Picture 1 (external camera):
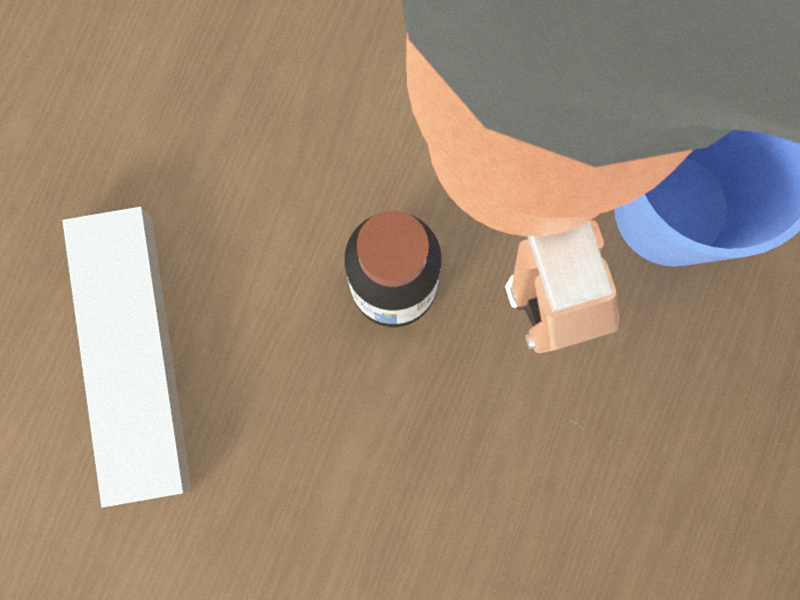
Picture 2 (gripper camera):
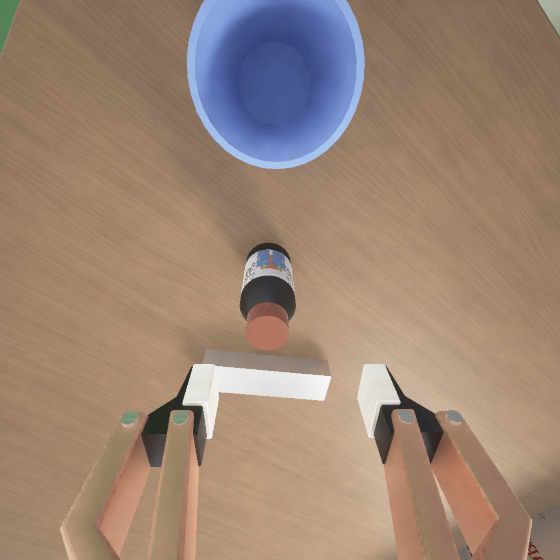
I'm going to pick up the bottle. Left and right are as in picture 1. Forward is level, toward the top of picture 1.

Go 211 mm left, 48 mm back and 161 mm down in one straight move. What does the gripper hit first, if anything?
Nothing
